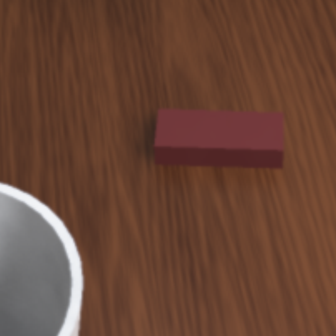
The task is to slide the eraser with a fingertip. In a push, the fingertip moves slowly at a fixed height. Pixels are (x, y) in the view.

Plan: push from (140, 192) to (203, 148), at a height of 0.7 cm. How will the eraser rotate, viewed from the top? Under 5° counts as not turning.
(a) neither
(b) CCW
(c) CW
c
